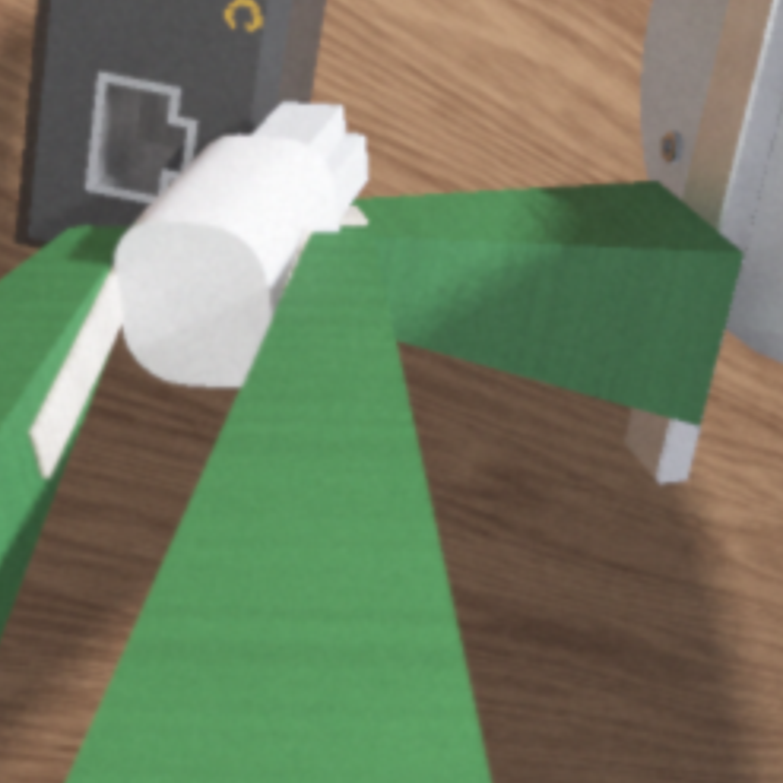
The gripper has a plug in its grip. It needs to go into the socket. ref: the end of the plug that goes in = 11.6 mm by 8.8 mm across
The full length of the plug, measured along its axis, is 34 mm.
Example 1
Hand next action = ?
Tilt the plug's tail end 7 deg right and 4 deg up in the image, pivoting on its tip. Twist it 12 deg clockwise, as seen from its tail end. Move the plug 20 mm left and 1 mm up in the image. Then guide it straight in.
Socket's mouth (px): (132, 139)
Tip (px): (317, 153)
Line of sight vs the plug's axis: 30 deg
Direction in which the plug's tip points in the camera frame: [0.14, -0.38, 0.91]
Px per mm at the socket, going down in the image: 8.7
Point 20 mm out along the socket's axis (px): (70, 206)
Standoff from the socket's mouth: 1 mm
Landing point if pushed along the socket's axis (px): (318, 150)
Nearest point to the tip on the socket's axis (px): (129, 143)
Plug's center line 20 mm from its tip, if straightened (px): (276, 222)
